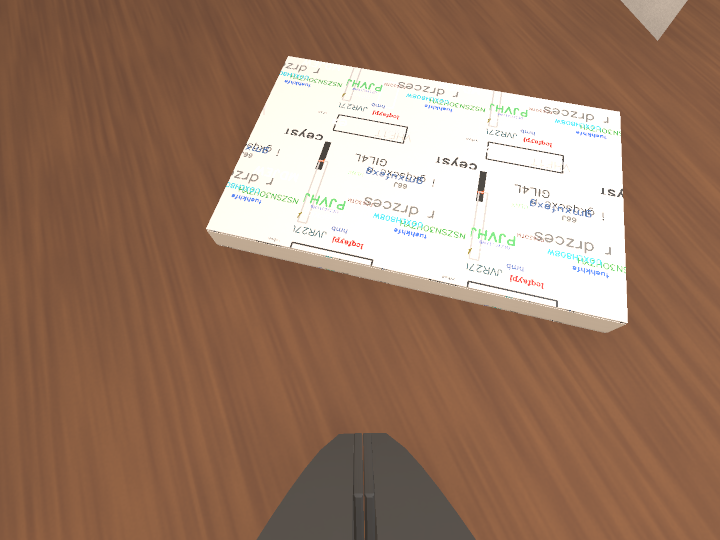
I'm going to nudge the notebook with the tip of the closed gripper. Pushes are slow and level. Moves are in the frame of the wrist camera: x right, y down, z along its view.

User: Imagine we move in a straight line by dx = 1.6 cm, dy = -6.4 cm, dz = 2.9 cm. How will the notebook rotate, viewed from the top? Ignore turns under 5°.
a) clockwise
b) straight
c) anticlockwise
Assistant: b

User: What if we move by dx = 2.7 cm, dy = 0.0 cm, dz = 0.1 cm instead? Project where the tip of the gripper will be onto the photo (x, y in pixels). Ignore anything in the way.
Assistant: [464, 460]
